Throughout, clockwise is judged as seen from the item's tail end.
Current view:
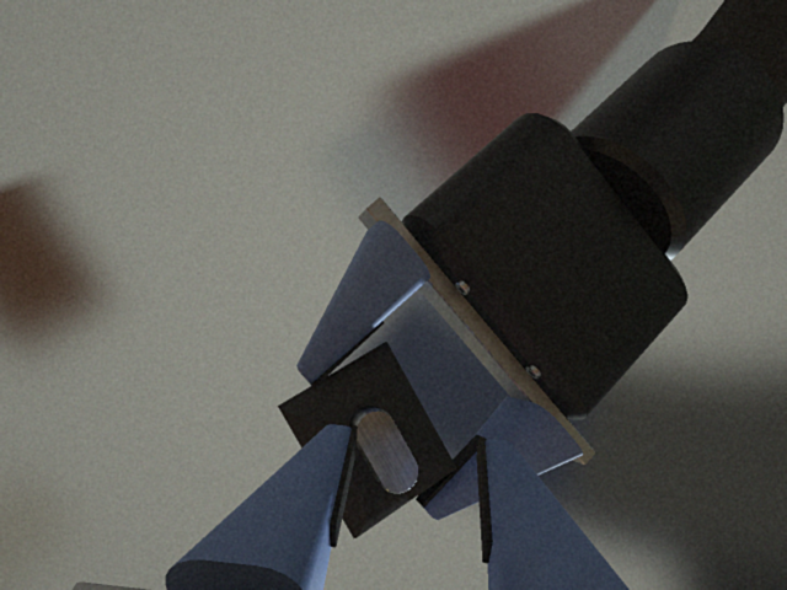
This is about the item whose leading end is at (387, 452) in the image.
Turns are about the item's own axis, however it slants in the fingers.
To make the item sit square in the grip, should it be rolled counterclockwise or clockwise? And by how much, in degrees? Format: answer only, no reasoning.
12 degrees clockwise
